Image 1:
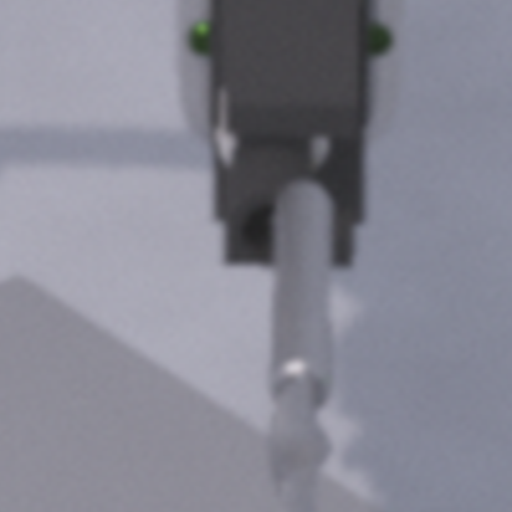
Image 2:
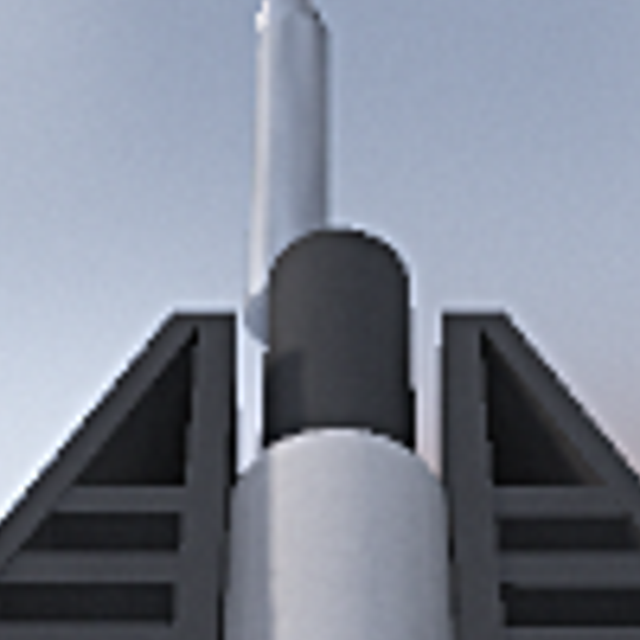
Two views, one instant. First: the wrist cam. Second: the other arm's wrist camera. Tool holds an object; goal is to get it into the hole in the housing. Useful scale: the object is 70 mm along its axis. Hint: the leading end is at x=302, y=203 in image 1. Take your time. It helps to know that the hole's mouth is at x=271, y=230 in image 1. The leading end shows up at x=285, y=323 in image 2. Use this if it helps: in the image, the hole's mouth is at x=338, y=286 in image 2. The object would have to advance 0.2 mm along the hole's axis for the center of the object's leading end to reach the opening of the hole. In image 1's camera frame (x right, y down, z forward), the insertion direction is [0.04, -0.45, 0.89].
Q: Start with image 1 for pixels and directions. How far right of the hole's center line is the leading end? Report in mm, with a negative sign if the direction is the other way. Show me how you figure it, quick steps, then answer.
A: Leading end at x=302, y=203, hole at x=271, y=230
Gap along the axis ≈ 0.2 mm
Pushed straight in, it lands at x=302, y=202
Its miss has a component of 30.9 px right
Scale that way ≈ 10.34 px/mm
Offset = 30.9 / 10.34 = 3.0 mm
Final answer: 3.0

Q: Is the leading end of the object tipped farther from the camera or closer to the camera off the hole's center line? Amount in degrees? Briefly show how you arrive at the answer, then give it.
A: Leading end at x=302, y=203
30 mm back along its center line: x=300, y=380
If it were straight, that would be at x=304, y=380
The difference has a component of 0.1 px farther from the camera
At about 10.01 px/mm, that's 0.1 / 10.01 = 0.0 mm
Its tail end leans asin(0.0 / 30) = 0° that way
Final answer: 0°

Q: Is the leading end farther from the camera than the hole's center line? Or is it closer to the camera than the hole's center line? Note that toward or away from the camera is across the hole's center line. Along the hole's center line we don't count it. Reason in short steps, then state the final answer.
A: Image 1: leading end at x=302, y=203, hole at x=271, y=230
Image 2: leading end at x=285, y=323, hole at x=338, y=286
Let g be the gap along the axis, d the offset away from image 1's camera, and s the offset to the right in image 1
s ≈ 3.0 mm
In image 1 it looks -2.7 mm out along the axis: 0.5 g + 0.86 d - 0.01 s = -2.7
In image 2 it looks -2.3 mm out along the axis: 0.61 g - 0.79 s = -2.3
Solving: g = 0.1 mm, d = -3.2 mm
Final answer: Closer

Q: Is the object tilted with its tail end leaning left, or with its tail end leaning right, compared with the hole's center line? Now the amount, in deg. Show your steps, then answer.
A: Leading end at x=302, y=203
30 mm back along its center line: x=300, y=380
If it were straight, that would be at x=304, y=380
The difference has a component of 3.3 px left
At about 12.03 px/mm, that's 3.3 / 12.03 = 0.3 mm
Its tail end leans asin(0.3 / 30) = 1° that way, so its leading end points right
Final answer: 1° left
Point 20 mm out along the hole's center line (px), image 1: x=269, y=344
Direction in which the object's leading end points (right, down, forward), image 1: [0.05, -0.45, 0.89]
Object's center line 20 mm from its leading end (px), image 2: x=291, y=134
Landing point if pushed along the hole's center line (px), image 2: x=285, y=325

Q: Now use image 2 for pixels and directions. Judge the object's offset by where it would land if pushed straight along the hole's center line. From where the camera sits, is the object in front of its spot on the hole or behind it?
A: behind
